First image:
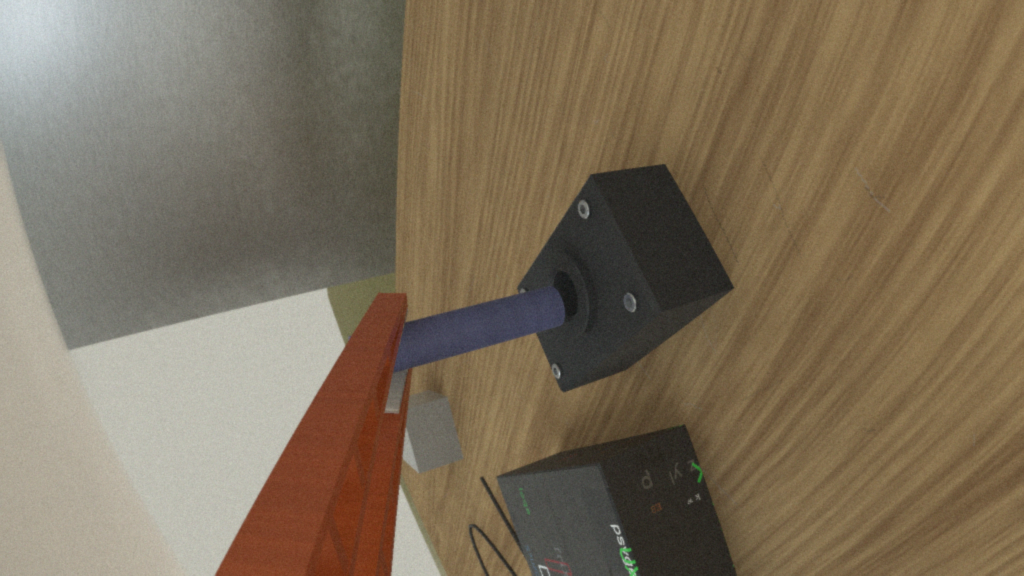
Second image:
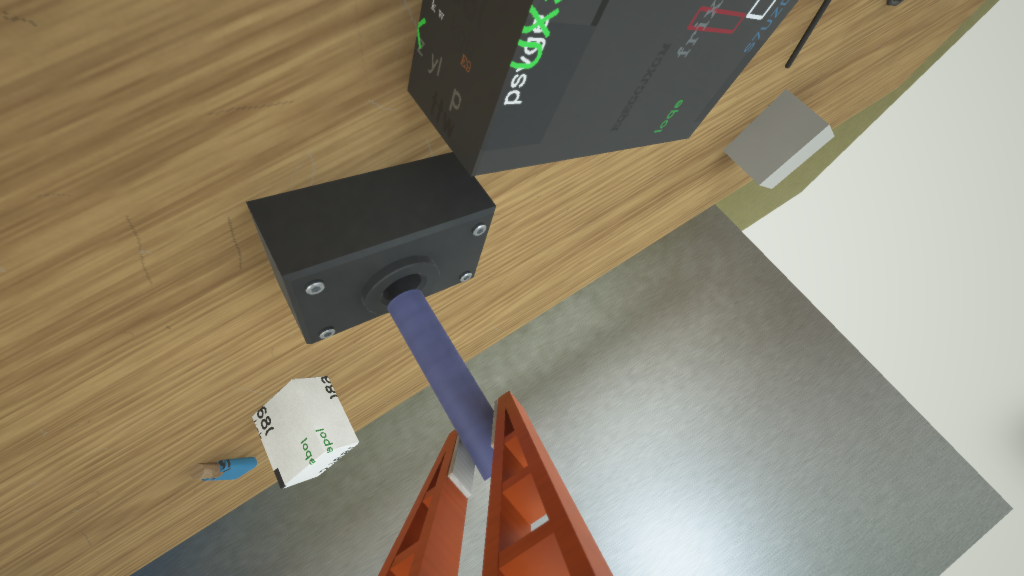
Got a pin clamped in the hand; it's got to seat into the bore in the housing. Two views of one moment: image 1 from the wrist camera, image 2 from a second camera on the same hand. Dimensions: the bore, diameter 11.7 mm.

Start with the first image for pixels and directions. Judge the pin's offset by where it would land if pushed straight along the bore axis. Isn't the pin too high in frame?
No
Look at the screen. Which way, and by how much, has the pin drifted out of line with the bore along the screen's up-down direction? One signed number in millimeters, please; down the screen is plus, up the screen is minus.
+2 mm
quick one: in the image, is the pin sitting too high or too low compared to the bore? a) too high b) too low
b
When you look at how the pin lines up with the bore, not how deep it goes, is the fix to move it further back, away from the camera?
Yes
